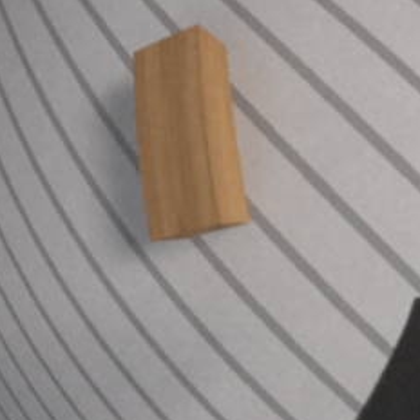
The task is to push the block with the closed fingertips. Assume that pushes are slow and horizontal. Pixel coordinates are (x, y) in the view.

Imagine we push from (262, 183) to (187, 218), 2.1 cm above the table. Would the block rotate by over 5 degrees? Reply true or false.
true
